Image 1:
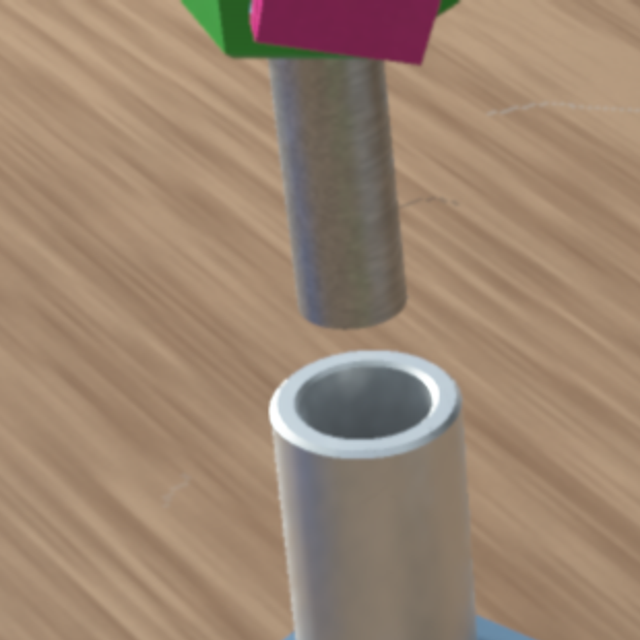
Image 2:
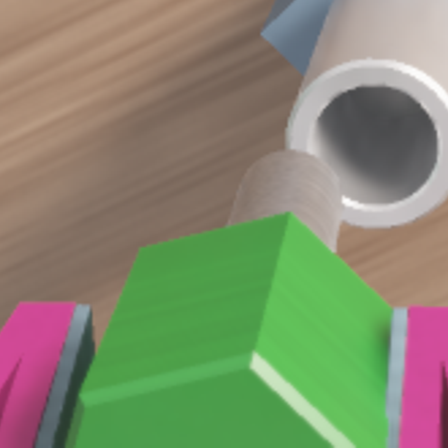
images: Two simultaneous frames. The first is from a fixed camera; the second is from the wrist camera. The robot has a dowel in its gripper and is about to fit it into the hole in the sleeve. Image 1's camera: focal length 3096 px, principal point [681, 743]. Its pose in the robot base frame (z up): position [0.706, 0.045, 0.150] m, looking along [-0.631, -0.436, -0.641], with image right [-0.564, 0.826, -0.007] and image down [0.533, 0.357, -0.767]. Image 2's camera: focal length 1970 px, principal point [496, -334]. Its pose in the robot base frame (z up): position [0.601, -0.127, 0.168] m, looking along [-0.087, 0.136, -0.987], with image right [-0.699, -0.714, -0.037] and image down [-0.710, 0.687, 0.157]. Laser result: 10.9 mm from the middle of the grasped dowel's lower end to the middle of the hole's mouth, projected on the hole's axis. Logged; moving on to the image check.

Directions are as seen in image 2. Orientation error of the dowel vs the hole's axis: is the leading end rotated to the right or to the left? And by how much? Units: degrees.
Left, 2°
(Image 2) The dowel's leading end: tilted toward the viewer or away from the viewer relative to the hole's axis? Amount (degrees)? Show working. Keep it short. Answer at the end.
Leading end at [290, 200]
30 mm back along its center line: [231, 429]
If it were straight, that would be at [212, 437]
The difference has a component of 13.1 px toward the viewer
At about 17.15 px/mm, that's 13.1 / 17.15 = 0.8 mm
Its tail end leans asin(0.8 / 30) = 2° that way, so its leading end points away from the viewer
Answer: Away, 2°
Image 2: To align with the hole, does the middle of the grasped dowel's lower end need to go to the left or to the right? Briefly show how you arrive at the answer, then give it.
Leading end at [290, 200], hole at [374, 147]
Gap along the axis ≈ 10.9 mm
Pushed straight in, it lands at [311, 137]
Its miss has a component of 63.5 px to the left
Scale that way ≈ 13.49 px/mm
Offset = 63.5 / 13.49 = 4.7 mm
Answer: Right
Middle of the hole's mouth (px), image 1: [366, 399]
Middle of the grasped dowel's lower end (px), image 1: [352, 301]
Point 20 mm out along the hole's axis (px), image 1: [343, 145]
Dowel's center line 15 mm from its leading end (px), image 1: [330, 95]
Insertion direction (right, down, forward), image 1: [0.01, 0.77, 0.64]
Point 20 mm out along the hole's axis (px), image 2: [344, 271]
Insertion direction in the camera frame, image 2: [0.04, -0.16, 0.99]
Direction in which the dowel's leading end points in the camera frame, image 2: [0.00, -0.14, 0.99]
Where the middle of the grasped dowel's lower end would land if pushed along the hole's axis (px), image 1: [364, 437]
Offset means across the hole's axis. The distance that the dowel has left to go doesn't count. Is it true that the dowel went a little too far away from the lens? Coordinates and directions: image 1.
No
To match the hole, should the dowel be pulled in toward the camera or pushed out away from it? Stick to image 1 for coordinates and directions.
Pushed out
